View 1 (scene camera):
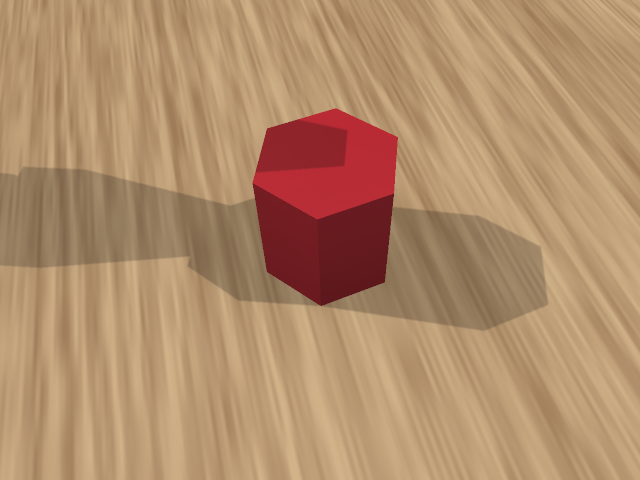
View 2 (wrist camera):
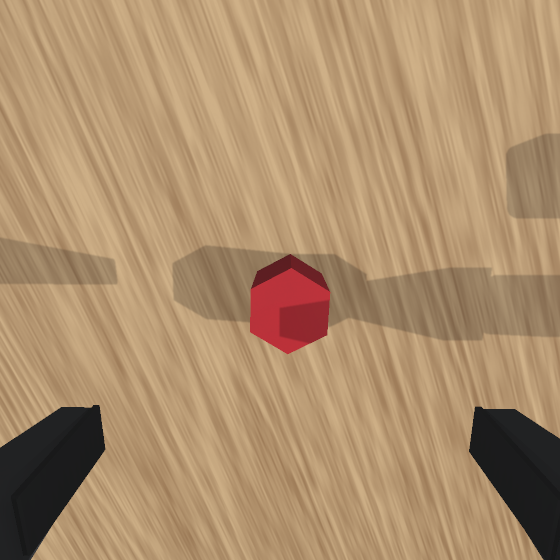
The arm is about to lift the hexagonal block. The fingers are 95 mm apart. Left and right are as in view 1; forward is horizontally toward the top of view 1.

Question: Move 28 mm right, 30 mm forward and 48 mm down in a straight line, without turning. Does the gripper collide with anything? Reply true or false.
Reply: false
